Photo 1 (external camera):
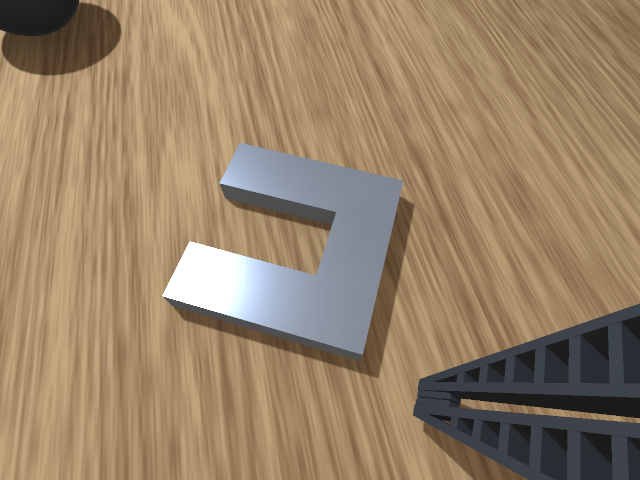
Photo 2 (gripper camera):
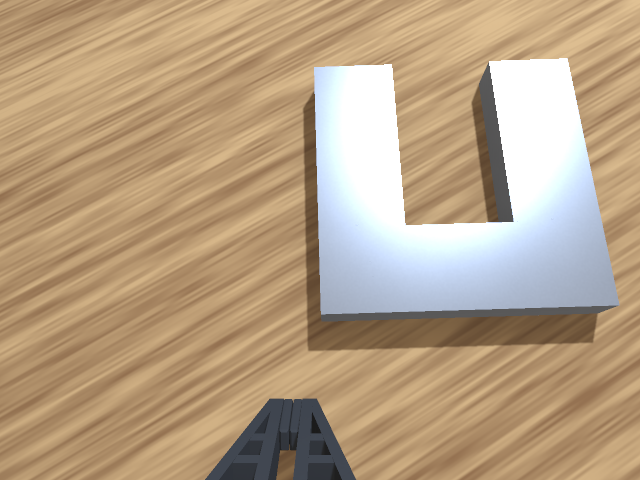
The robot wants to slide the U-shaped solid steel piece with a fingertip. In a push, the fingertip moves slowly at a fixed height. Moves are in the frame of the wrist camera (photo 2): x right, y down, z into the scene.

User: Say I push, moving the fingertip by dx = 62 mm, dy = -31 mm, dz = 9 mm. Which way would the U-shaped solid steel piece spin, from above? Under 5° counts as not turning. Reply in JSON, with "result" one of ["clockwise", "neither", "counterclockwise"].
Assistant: {"result": "counterclockwise"}
